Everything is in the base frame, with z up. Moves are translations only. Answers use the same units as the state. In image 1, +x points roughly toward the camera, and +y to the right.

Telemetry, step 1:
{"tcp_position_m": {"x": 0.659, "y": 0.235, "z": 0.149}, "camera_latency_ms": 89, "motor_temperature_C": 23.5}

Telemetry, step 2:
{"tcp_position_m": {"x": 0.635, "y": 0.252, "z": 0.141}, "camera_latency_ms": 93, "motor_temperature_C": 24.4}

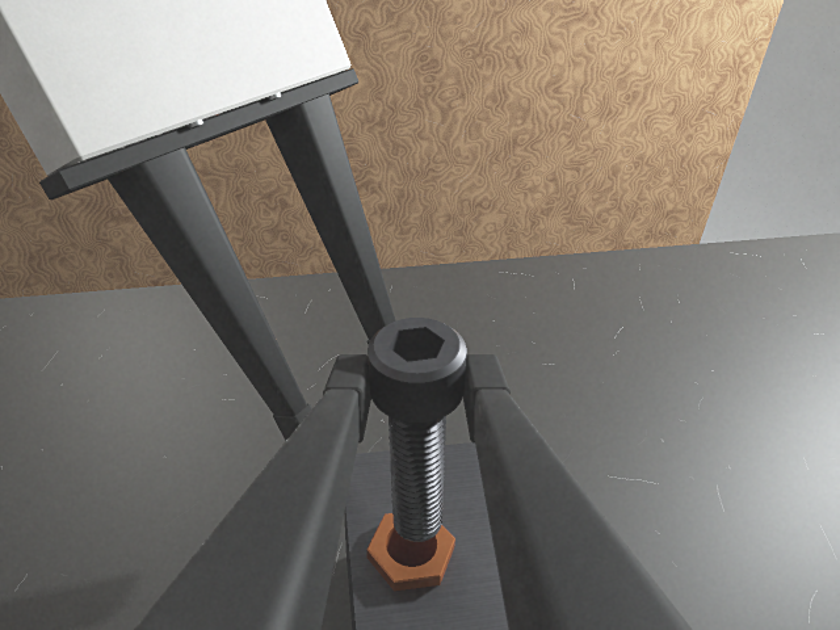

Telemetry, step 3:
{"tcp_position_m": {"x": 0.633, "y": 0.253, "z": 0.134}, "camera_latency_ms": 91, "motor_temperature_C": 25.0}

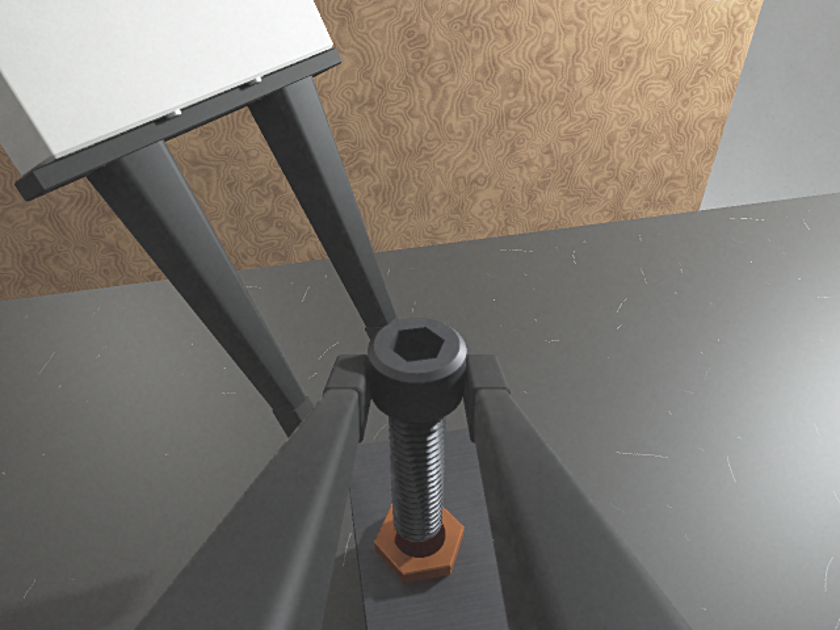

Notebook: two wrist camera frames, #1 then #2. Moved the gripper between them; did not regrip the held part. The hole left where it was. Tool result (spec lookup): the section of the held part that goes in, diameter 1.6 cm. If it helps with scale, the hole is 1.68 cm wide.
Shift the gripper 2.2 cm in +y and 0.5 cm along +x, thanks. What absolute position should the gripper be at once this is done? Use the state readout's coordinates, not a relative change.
{"x": 0.638, "y": 0.275, "z": 0.134}
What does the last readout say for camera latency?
91 ms
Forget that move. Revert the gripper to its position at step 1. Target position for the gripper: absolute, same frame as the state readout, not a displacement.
{"x": 0.659, "y": 0.235, "z": 0.149}
